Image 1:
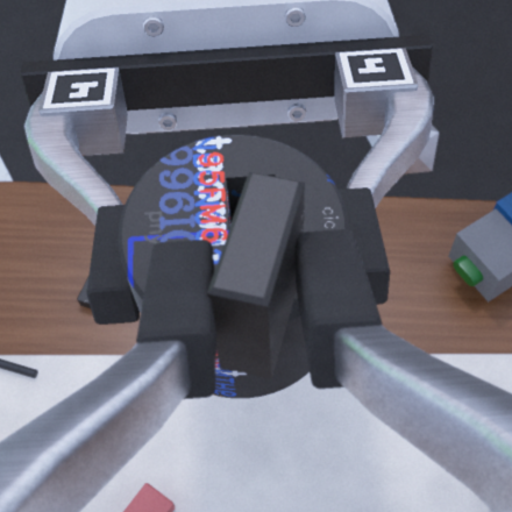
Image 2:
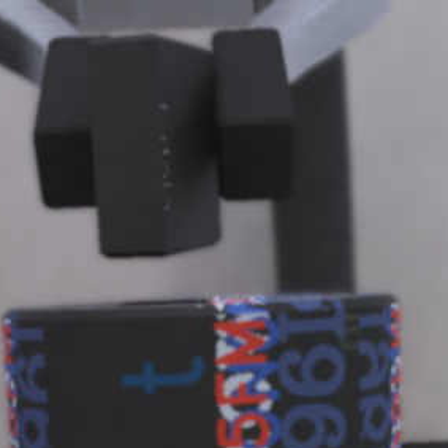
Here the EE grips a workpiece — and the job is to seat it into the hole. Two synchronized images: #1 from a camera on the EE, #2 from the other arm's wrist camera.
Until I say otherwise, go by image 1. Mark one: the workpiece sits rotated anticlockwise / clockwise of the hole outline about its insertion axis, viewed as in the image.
clockwise
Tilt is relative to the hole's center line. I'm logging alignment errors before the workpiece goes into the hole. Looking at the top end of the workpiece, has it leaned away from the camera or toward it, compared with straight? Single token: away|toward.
away
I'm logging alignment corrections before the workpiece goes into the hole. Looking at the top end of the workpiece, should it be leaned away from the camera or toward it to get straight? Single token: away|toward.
toward
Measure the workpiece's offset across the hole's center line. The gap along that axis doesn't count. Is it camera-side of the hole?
Yes.
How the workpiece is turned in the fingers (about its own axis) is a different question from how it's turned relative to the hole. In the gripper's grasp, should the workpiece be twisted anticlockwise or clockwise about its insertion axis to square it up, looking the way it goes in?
Anticlockwise
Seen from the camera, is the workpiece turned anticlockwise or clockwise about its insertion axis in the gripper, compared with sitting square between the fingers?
Clockwise
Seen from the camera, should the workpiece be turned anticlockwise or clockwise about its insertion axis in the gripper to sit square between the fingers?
Anticlockwise
